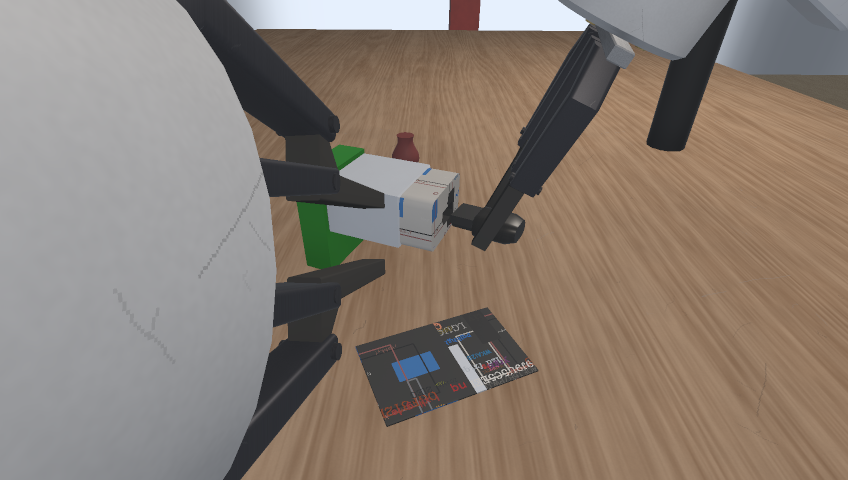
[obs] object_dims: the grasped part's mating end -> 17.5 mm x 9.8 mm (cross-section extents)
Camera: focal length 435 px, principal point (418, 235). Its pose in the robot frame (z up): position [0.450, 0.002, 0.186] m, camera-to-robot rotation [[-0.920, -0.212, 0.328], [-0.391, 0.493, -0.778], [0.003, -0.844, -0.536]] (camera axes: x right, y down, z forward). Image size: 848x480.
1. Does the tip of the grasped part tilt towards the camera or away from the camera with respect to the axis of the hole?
Away

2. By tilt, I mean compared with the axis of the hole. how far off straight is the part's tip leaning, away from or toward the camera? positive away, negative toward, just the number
+8°

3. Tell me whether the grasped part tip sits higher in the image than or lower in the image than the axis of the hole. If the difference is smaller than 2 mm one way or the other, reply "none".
none

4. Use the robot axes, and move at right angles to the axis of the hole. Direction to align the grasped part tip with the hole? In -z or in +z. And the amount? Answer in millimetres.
2 mm +z

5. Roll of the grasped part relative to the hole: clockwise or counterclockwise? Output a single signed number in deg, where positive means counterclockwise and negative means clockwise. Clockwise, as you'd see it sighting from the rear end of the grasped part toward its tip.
2

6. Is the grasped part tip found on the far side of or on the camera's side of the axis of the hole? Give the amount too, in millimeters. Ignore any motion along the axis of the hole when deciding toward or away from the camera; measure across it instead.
Can't tell exactly from this view: somewhere between 2 mm to the camera's side and 8 mm to the far side. A closer look or another angle would help.

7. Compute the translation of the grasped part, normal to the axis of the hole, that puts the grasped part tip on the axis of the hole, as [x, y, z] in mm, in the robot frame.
[0.0, 4.8, 2.4]

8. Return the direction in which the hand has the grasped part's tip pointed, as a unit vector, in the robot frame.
[0.99, -0.15, -0.04]

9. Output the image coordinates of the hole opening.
(447, 213)

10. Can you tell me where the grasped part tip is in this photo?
(456, 215)

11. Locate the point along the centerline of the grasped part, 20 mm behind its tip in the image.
(485, 222)

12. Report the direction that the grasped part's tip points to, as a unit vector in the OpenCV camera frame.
[-0.85, -0.25, 0.46]

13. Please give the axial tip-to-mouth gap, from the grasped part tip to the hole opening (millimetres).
5

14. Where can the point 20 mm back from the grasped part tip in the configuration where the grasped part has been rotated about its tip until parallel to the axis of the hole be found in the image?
(486, 221)

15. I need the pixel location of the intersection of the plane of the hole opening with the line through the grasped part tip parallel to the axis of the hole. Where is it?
(449, 213)
